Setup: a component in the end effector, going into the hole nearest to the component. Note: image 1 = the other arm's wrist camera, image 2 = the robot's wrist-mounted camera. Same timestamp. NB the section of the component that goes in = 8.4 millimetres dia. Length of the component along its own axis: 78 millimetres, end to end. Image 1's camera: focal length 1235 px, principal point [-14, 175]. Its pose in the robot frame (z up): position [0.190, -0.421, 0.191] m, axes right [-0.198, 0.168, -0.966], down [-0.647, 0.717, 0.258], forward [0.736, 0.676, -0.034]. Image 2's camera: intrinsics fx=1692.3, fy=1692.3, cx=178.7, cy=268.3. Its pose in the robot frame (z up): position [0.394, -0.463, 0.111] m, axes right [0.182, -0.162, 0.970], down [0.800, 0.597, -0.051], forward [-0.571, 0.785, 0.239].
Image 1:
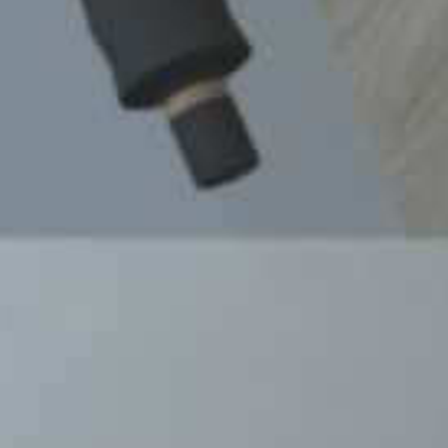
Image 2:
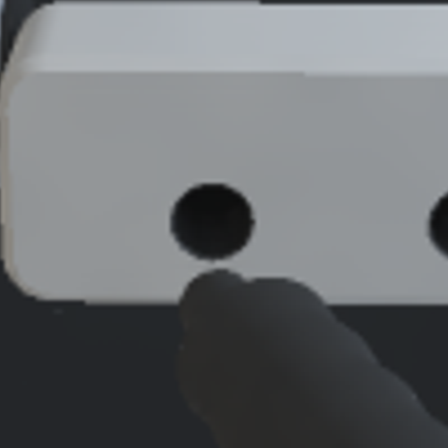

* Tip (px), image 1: [228, 175]
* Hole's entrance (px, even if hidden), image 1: [244, 279]
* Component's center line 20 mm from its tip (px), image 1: [165, 31]
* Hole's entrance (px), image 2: [212, 222]
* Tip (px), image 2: [213, 303]
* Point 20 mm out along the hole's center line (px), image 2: [212, 294]
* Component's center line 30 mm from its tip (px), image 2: [321, 431]
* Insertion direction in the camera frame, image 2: [0.02, -0.40, 0.91]
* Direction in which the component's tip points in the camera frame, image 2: [-0.32, -0.38, 0.87]
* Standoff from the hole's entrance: 14 mm
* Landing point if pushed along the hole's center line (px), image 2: [213, 253]
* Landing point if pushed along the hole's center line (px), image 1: [236, 286]

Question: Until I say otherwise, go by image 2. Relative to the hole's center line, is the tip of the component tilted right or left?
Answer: Left

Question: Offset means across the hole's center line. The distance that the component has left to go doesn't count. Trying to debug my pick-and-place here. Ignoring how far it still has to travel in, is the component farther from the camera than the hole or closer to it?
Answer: Farther

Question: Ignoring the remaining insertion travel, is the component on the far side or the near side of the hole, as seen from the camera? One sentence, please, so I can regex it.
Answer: It is on the far side.

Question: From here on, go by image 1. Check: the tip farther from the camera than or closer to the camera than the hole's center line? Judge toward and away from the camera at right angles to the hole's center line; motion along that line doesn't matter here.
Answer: Farther
